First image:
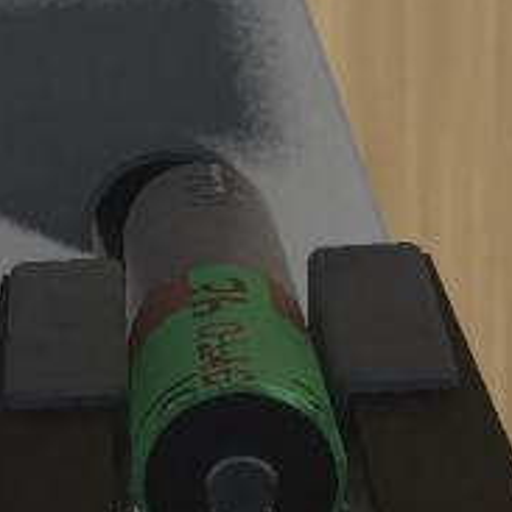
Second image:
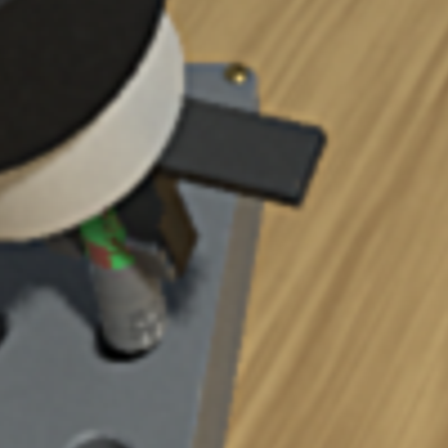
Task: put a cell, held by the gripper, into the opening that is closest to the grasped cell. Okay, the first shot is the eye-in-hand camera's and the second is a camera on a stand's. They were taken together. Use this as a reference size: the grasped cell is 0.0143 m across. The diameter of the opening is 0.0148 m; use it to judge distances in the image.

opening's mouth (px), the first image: [168, 236]
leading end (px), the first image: [200, 233]
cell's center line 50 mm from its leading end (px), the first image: [240, 483]
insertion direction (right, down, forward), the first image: [-0.02, -0.21, 0.98]
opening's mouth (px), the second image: [124, 333]
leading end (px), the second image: [136, 327]
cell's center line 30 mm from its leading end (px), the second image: [116, 236]
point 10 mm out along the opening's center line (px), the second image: [119, 304]
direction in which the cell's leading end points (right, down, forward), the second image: [0.07, 0.82, 0.57]
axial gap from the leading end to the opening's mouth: 2.4 mm
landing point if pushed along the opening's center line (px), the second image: [137, 334]
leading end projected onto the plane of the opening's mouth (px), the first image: [198, 226]

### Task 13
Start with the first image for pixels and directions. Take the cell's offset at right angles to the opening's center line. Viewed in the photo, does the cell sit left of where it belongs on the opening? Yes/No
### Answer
No

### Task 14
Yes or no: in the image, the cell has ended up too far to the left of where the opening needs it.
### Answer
No

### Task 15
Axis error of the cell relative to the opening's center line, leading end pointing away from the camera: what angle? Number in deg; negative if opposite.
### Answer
-1.0

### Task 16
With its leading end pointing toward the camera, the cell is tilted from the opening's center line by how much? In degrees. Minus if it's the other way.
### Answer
+1.0
